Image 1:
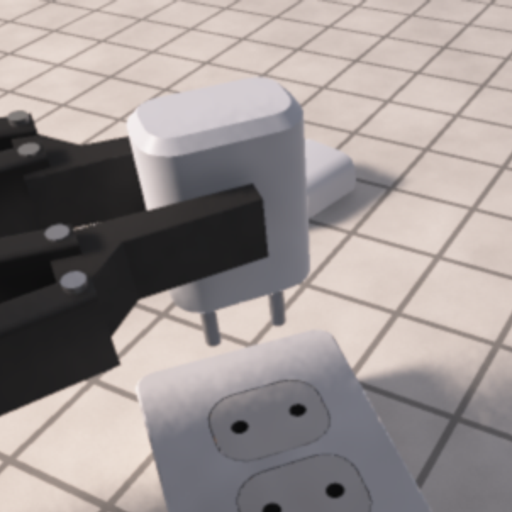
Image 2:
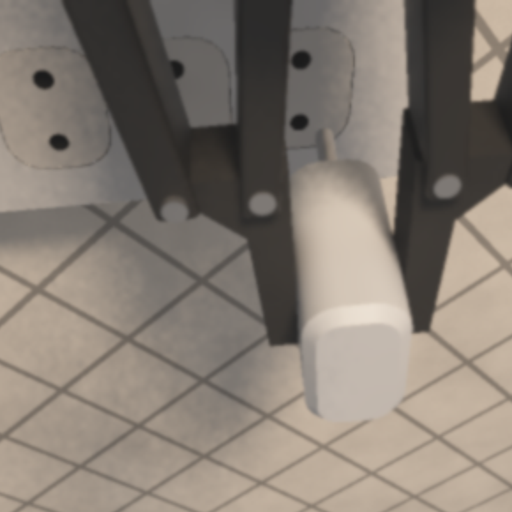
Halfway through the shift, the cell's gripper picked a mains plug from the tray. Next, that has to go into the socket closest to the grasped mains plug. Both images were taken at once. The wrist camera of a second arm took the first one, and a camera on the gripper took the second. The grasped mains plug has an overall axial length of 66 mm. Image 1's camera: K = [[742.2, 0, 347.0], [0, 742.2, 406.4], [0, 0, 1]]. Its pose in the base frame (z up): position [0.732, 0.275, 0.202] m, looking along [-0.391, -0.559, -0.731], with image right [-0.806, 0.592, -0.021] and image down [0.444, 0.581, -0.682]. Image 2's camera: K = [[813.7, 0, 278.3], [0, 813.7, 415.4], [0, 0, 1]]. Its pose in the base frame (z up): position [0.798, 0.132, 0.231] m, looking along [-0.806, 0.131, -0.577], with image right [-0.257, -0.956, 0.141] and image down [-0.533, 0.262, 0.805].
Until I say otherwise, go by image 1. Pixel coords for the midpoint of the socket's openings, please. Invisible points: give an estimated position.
(269, 418)
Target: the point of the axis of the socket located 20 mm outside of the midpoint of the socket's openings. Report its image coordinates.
(262, 373)
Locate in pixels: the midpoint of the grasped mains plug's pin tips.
(246, 332)
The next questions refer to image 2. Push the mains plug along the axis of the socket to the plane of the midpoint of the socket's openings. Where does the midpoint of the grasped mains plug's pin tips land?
(301, 83)
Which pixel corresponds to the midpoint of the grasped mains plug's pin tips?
(324, 167)
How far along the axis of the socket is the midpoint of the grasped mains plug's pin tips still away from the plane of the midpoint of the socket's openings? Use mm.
36.7 mm
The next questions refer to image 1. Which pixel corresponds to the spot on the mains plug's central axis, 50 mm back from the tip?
(224, 174)
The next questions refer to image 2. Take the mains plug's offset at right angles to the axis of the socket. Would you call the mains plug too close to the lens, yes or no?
Yes
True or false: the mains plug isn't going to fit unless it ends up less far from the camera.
False
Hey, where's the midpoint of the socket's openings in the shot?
(300, 92)
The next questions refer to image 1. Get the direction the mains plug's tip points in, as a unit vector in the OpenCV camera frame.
[0.00, 0.63, 0.78]
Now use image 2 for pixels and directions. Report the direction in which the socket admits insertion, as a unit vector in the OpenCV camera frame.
[-0.14, -0.80, 0.58]
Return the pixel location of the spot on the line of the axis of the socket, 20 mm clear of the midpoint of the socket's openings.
(312, 136)
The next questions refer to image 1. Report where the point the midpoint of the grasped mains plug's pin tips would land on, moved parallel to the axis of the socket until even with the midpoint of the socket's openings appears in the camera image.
(260, 420)
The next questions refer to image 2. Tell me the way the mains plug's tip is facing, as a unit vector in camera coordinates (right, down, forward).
[-0.07, -0.81, 0.58]
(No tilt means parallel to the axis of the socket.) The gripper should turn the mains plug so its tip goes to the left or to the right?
So the tip goes to the left.
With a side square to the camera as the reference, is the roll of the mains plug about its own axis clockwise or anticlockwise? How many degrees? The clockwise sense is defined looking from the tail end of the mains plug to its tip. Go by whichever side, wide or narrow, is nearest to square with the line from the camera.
clockwise, 7 deg
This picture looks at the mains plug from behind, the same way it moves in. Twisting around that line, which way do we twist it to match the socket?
Clockwise.
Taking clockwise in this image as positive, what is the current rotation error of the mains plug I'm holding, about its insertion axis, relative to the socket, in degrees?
-4°
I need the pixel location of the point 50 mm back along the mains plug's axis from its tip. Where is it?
(347, 316)
